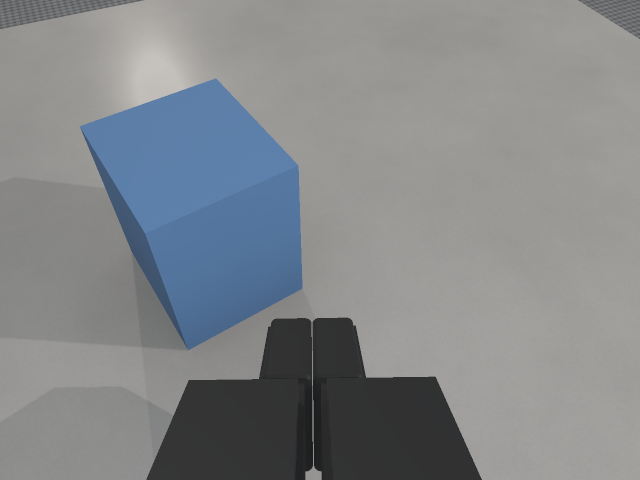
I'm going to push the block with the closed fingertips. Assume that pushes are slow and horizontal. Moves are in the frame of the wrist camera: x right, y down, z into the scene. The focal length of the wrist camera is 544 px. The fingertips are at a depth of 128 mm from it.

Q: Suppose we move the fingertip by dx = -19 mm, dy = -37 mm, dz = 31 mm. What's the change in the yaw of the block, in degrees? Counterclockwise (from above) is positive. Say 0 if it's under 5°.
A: 16

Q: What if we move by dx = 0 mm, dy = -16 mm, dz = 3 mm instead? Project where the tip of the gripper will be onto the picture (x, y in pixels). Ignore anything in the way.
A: (312, 290)
